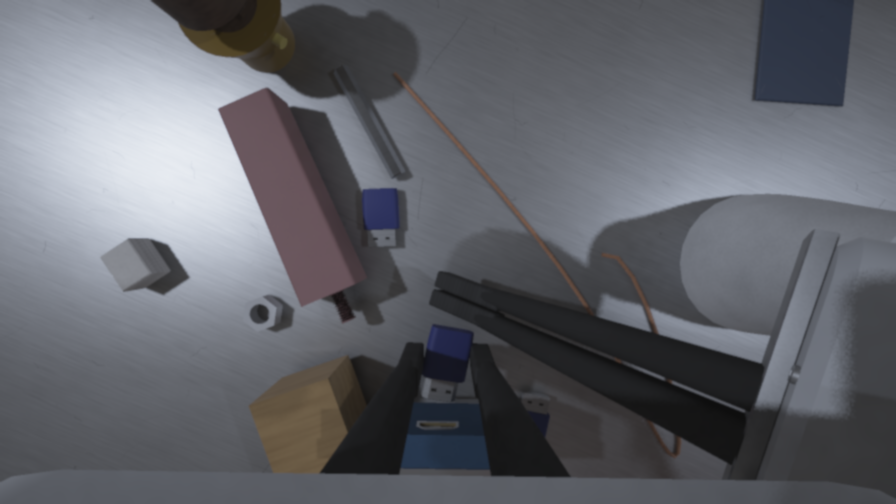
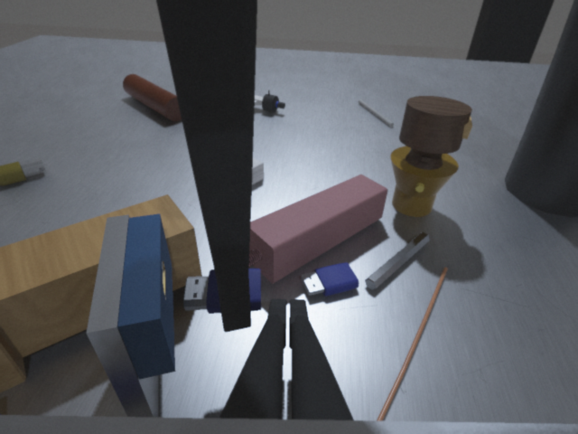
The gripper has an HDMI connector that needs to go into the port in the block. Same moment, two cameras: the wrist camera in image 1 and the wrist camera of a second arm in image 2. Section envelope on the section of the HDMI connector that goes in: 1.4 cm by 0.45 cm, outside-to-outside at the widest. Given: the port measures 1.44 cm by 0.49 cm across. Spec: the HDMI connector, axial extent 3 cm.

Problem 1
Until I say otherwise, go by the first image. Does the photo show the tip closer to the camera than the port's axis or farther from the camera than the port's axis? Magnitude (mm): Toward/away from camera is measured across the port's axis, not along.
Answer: 10 mm farther
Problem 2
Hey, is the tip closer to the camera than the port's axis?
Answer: No
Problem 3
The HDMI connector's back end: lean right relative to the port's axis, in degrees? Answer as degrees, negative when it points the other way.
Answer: 11
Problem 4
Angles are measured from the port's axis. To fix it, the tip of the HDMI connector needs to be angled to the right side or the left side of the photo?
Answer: It needs to be angled to the right side.
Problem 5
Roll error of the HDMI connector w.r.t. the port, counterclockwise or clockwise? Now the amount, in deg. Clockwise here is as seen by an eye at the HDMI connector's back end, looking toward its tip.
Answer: 9° counterclockwise
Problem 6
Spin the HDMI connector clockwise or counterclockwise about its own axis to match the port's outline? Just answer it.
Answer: Clockwise
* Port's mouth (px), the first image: (437, 425)
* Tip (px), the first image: (438, 398)
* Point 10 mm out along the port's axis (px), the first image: (437, 400)
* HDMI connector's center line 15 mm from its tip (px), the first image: (445, 363)
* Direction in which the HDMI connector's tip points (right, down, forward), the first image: [-0.21, 0.98, 0.04]
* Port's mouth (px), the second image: (164, 277)
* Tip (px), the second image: (185, 292)
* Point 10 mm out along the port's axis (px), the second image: (190, 273)
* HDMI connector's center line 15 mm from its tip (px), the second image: (223, 290)
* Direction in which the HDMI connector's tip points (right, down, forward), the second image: [-1.00, 0.03, -0.07]
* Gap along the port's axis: 7 mm
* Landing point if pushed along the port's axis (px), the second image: (168, 295)
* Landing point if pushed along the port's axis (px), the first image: (438, 414)
